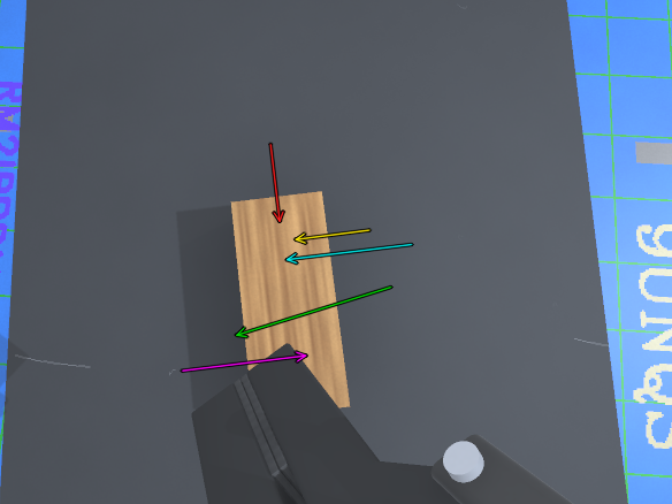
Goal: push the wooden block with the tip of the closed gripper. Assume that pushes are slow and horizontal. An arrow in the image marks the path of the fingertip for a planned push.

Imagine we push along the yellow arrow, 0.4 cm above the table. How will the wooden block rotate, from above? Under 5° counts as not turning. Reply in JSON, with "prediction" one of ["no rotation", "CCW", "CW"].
{"prediction": "CCW"}
